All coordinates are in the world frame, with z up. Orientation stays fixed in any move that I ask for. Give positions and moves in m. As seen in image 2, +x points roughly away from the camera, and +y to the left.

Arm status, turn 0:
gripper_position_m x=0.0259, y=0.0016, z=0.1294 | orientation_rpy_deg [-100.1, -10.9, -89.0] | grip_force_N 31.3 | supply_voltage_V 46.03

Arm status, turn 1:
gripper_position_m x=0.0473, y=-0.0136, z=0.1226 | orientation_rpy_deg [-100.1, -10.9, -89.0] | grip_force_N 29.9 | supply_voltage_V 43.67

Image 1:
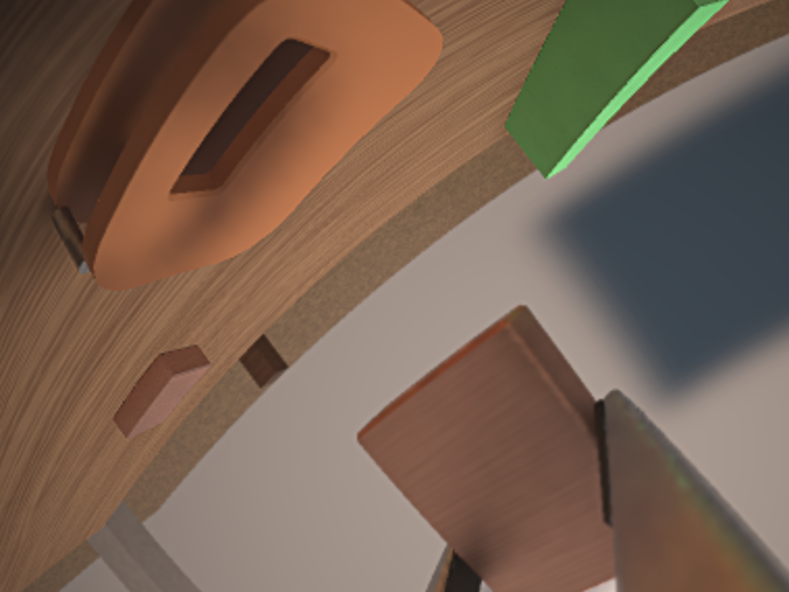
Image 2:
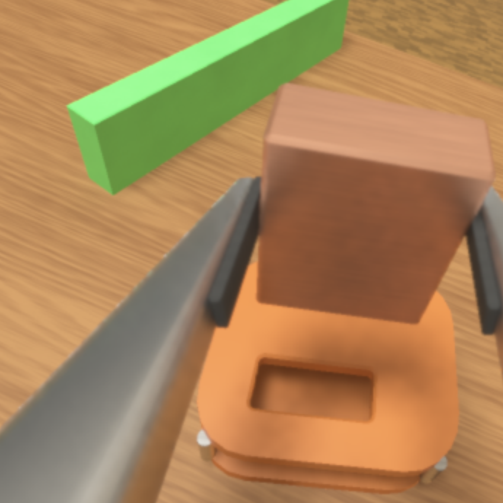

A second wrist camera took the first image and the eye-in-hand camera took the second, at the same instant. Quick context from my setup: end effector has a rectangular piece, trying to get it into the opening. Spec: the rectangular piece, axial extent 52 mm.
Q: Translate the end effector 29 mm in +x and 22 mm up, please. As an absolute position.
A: x=0.0763, y=-0.0136, z=0.1446
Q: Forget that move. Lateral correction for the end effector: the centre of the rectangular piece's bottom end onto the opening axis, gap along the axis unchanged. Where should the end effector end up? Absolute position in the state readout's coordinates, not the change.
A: x=0.0472, y=-0.0137, z=0.1226
